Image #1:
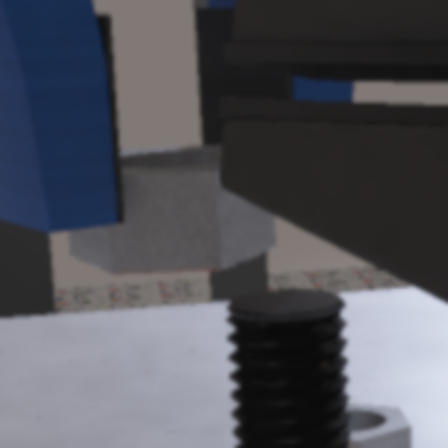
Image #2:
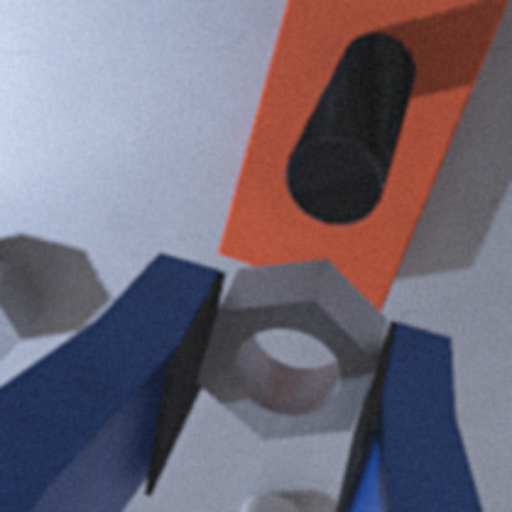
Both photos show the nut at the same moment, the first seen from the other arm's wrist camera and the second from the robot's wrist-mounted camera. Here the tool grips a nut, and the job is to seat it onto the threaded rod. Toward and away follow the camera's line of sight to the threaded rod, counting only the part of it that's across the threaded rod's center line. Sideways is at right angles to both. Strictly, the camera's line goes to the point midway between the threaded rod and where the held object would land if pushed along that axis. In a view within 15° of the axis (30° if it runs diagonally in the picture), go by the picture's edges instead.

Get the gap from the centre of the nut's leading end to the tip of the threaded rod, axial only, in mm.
3.1 mm

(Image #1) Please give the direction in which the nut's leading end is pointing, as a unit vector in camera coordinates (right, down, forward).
[0.03, 0.97, 0.24]

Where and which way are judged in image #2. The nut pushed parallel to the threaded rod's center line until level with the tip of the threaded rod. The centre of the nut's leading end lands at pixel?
[305, 318]

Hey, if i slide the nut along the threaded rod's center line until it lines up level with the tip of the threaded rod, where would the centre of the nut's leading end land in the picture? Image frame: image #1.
[174, 273]

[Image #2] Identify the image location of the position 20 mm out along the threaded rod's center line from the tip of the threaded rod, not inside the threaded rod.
[309, 244]

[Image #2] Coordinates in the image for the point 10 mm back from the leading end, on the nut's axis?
[291, 361]

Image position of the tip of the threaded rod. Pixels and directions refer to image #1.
[285, 300]

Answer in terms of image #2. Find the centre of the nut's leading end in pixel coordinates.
[302, 328]

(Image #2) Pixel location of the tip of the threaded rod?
[333, 184]

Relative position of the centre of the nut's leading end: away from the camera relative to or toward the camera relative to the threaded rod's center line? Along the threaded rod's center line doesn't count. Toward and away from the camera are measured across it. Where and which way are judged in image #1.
away

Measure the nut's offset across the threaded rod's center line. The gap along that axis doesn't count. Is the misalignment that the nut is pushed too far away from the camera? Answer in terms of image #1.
Yes

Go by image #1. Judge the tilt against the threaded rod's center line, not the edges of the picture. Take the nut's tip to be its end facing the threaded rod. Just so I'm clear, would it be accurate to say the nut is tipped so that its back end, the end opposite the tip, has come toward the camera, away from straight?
Yes

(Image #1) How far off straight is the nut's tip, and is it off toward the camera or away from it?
1.8°, away from the camera

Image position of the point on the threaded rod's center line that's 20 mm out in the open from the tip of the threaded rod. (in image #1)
[278, 146]

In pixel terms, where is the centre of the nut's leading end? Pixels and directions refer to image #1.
[173, 252]

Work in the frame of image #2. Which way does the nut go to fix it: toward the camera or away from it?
Toward the camera, 26.4 mm.
